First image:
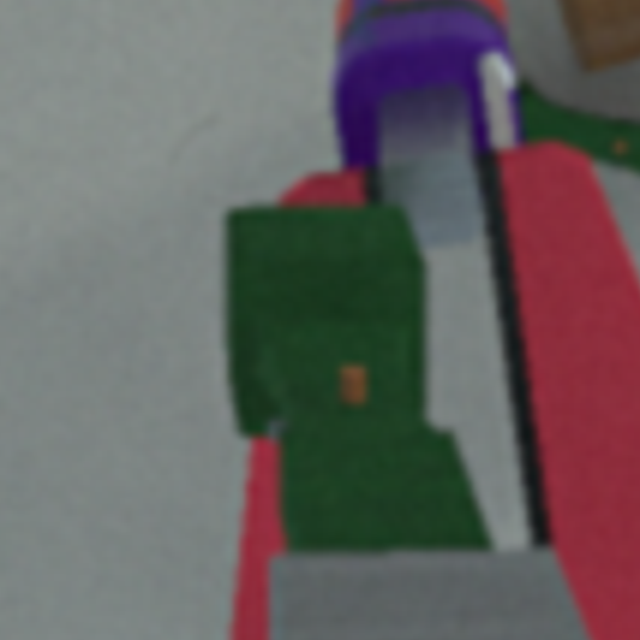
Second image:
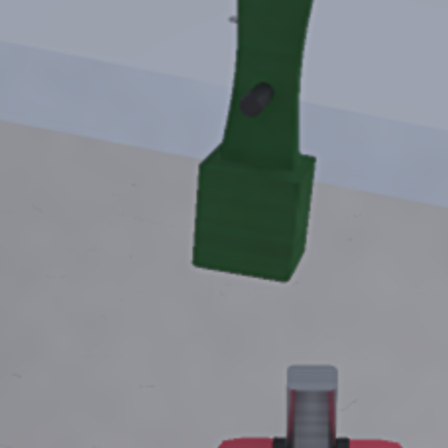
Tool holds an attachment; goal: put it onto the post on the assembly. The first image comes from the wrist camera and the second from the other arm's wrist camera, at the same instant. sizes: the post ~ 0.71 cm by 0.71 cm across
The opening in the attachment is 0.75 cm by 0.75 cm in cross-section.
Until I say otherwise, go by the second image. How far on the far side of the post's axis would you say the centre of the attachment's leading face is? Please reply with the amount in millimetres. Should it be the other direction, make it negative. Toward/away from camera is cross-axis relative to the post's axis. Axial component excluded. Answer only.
1
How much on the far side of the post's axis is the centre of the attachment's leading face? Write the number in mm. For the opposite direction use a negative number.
1
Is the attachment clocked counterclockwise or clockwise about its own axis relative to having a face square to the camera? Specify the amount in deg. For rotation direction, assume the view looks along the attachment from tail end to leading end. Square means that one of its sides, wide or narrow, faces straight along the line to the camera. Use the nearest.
clockwise, 10.4°
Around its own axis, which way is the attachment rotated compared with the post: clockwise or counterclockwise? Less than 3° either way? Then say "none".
clockwise
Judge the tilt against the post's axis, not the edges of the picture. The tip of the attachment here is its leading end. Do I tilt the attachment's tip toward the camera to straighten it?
No.
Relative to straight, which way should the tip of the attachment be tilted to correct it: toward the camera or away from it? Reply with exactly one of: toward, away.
away
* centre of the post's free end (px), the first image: (431, 202)
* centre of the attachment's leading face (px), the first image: (316, 291)
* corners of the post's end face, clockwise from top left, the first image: (377, 164), (471, 151), (484, 240), (391, 252)
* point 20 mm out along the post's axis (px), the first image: (435, 291)
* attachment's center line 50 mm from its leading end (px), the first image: (386, 546)
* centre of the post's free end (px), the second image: (312, 377)
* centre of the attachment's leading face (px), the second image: (250, 258)
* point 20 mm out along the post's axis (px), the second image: (314, 244)
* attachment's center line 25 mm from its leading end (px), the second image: (268, 66)
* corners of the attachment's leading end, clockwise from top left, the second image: (214, 234), (306, 250), (288, 284), (189, 267)
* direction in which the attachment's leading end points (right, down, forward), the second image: [-0.13, 0.88, 0.46]
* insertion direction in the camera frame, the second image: [-0.03, 0.87, 0.49]
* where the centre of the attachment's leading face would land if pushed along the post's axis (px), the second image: (252, 375)
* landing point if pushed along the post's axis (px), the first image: (320, 213)
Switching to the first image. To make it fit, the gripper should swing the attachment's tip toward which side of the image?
Right
